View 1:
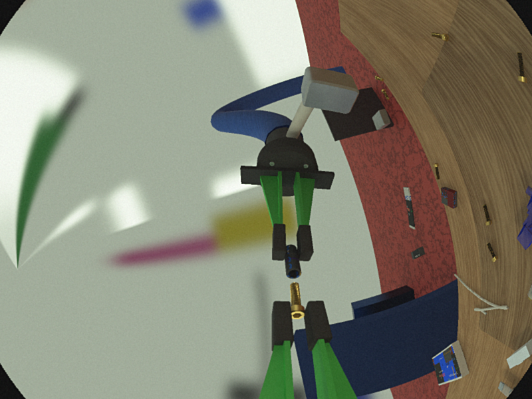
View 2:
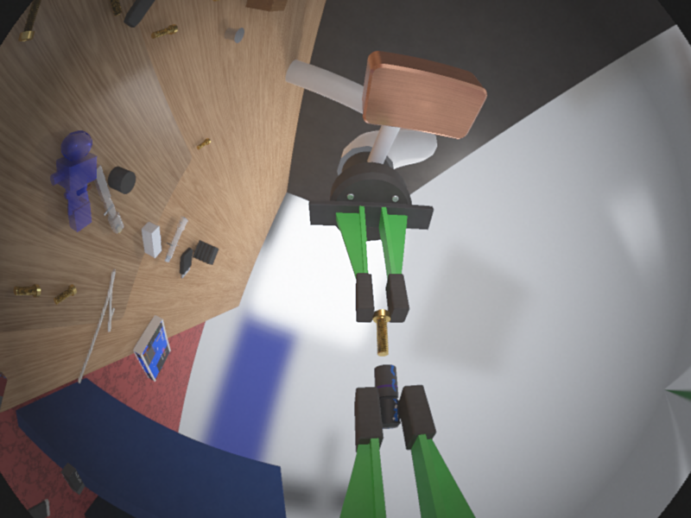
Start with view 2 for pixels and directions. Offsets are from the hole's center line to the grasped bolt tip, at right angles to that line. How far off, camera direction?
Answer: 3 mm too far from the camera.

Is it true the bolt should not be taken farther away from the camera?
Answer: Yes

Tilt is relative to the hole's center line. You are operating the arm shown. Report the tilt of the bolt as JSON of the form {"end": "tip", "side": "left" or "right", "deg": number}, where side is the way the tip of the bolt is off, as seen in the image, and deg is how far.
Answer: {"end": "tip", "side": "left", "deg": 2}

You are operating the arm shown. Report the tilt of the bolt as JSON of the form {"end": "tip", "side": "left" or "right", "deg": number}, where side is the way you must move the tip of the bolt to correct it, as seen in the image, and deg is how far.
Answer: {"end": "tip", "side": "right", "deg": 2}
